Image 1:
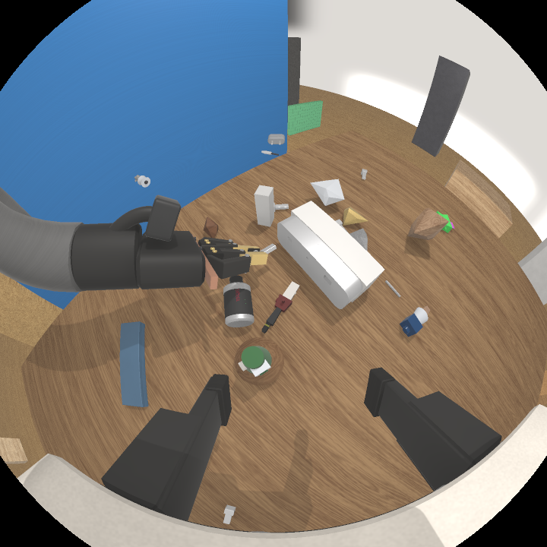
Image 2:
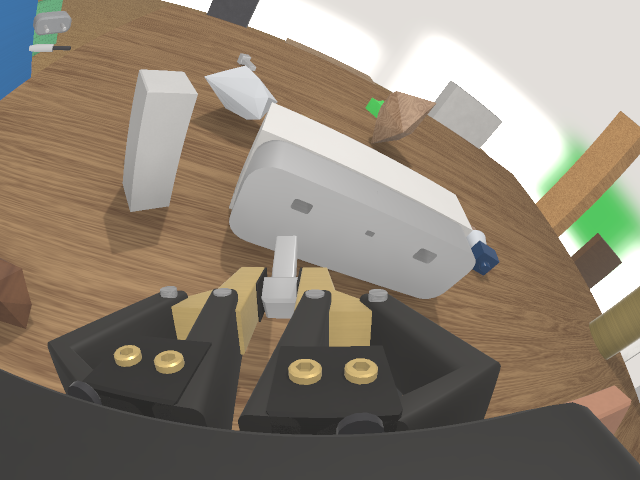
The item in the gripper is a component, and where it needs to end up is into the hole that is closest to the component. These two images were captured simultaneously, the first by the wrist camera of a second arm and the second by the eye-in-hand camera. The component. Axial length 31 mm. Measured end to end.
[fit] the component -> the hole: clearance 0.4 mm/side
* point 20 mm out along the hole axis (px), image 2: x=299, y=239
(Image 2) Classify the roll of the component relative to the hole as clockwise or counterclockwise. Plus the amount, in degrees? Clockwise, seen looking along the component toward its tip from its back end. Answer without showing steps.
counterclockwise, 28 deg
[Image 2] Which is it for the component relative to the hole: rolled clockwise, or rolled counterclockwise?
counterclockwise
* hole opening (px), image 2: x=301, y=206
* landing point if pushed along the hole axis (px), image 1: x=287, y=238
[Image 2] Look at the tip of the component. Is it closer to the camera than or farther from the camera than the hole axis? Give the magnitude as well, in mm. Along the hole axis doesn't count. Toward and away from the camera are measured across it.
farther, 0.6 mm
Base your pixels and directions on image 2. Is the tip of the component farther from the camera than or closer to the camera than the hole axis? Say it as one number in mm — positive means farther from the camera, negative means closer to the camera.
0.6
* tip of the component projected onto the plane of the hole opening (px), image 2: x=291, y=206
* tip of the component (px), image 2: x=287, y=240
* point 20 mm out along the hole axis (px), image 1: x=276, y=247
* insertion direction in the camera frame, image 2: [-0.01, -0.72, 0.70]
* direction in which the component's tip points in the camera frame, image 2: [-0.01, -0.72, 0.70]
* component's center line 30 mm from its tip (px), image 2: x=281, y=307
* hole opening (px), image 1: x=289, y=239
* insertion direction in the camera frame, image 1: [0.82, -0.52, 0.25]
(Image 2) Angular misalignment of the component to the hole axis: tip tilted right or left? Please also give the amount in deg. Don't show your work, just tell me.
0 deg
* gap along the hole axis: 20.0 mm
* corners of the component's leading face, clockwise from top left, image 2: x=276, y=235, x=297, y=235, x=298, y=244, x=277, y=244
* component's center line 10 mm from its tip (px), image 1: x=267, y=249
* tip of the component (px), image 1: x=274, y=246
